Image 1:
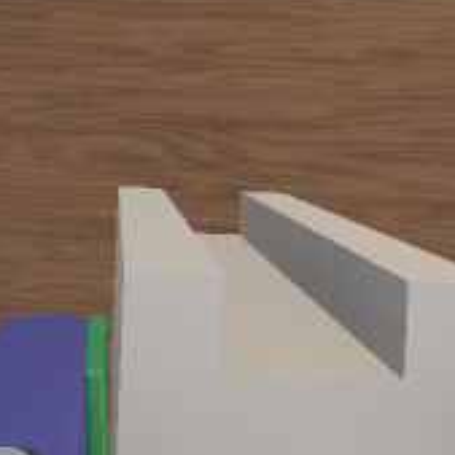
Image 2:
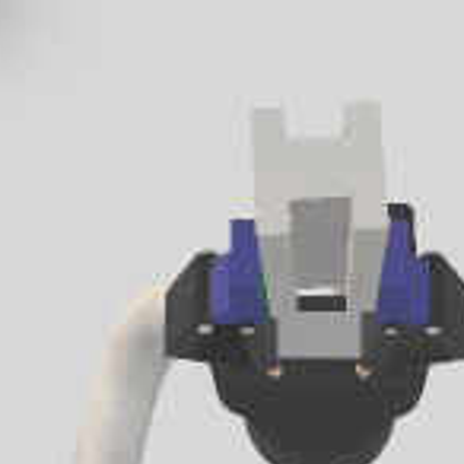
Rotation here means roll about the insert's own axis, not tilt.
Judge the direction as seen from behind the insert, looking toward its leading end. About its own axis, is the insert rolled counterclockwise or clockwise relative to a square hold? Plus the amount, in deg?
clockwise, 4°

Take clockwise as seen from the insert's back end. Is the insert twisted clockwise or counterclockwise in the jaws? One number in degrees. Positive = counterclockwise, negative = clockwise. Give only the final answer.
-4
